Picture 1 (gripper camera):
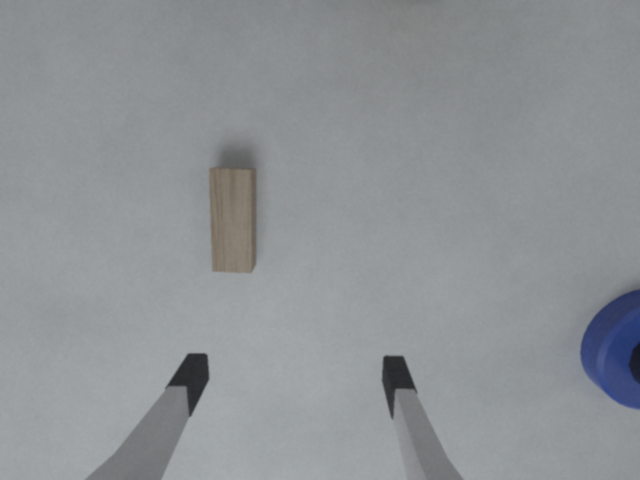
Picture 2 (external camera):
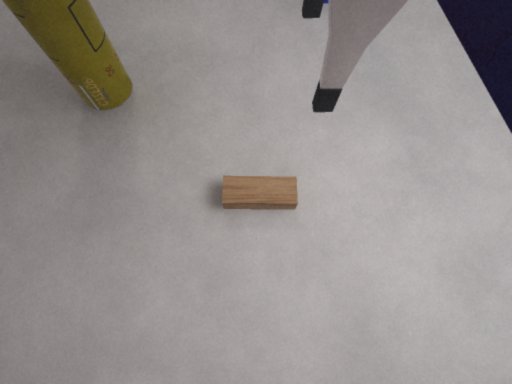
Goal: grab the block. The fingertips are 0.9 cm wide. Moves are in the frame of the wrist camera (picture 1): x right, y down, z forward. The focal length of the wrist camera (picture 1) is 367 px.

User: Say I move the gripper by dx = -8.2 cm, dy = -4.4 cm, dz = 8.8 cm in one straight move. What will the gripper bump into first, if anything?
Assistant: Nothing

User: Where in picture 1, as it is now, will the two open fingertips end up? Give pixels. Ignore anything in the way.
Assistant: [121, 247] and [226, 248]

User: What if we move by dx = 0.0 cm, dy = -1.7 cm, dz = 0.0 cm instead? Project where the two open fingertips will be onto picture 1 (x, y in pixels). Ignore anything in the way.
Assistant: [209, 322] and [382, 324]

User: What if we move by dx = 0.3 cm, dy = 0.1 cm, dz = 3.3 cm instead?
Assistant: [236, 344] and [376, 345]

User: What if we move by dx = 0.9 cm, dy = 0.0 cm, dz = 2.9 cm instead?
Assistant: [248, 344] and [391, 346]

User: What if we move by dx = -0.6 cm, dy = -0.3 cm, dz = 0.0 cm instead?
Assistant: [192, 357] and [365, 359]

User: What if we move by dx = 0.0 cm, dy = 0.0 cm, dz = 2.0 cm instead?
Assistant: [223, 350] and [374, 352]

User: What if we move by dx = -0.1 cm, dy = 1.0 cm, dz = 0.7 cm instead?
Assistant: [212, 386] and [377, 388]

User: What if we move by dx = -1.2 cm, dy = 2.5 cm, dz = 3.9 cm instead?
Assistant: [208, 390] and [343, 392]

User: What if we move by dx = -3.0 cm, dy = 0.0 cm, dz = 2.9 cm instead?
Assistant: [163, 344] and [306, 346]
